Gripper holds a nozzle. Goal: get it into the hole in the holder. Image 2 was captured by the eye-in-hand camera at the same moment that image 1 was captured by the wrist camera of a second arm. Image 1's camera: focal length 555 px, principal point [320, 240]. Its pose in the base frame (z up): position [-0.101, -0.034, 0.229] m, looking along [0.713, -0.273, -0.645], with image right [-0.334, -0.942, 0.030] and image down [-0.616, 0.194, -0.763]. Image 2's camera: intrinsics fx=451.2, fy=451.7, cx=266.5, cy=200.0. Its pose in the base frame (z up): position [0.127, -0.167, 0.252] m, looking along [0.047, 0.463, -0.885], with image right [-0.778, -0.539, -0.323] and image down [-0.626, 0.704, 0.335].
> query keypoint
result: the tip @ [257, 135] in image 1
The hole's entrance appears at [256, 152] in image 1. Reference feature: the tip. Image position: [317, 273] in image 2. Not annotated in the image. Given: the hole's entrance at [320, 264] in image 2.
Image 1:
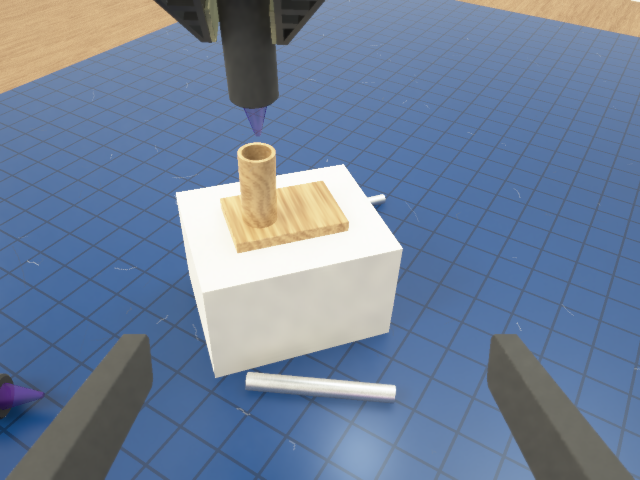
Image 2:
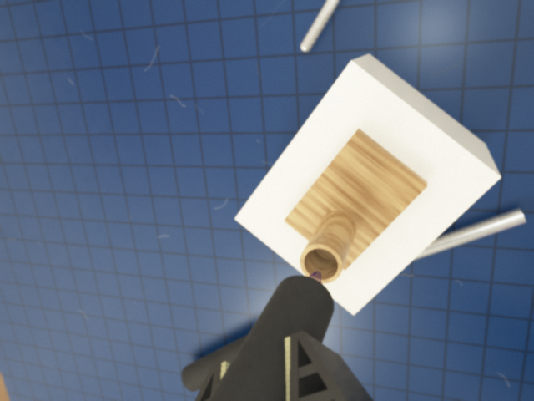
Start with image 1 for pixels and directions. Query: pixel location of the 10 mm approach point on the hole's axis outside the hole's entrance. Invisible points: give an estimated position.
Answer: [255, 131]

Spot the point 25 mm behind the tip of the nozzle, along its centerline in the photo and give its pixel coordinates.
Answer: [252, 79]

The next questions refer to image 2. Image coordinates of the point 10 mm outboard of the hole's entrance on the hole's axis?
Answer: [314, 277]

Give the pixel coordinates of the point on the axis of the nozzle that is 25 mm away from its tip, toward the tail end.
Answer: [298, 314]

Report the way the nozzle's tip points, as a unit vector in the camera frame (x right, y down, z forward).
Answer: [0.35, -0.37, 0.86]

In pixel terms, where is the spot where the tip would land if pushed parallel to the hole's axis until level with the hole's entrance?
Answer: [322, 263]

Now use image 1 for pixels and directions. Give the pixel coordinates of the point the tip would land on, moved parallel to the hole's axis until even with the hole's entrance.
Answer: [258, 152]

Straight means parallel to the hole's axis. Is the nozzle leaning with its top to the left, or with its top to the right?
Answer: Top to the left

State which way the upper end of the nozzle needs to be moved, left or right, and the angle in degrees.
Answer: Right, 3 degrees

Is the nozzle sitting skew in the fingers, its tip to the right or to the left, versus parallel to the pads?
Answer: right

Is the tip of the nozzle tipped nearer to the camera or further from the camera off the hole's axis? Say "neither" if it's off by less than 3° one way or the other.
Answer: neither
